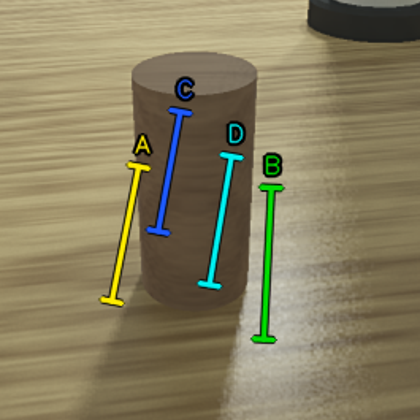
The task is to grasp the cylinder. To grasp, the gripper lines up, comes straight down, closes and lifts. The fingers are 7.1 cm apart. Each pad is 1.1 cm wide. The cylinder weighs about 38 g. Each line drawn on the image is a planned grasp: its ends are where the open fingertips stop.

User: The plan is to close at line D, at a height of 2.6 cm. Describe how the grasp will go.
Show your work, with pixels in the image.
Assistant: Open fingertips: (209, 284) and (231, 156)
Way in: clear.
The fingers overlap it by 4.3 cm from their tips.
Width at the pads: 3.3 cm
Once gripped, the pads press on it about 10° from head-on.
Weight: about 38 g
Center of mass: (194, 182), 0.9 cm horizontally from the middle of where it's gripped
The pads can hold that.
Answer: It's held firmly, and lifts cleanly.
